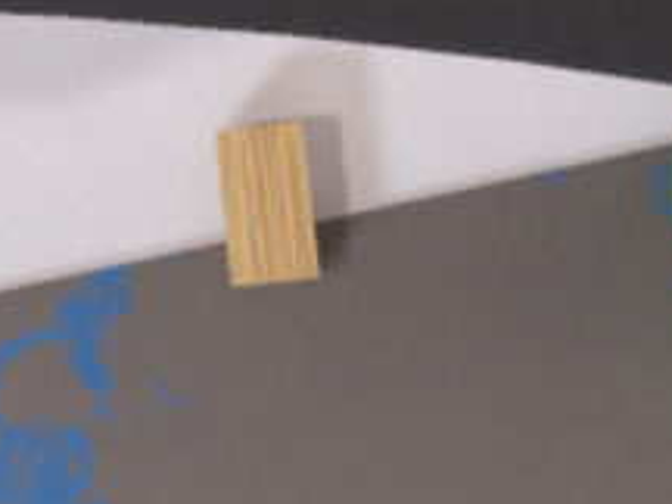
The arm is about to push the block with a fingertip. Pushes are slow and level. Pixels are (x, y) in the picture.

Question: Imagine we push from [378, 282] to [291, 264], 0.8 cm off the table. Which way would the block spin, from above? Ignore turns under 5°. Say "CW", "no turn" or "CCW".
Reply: CW
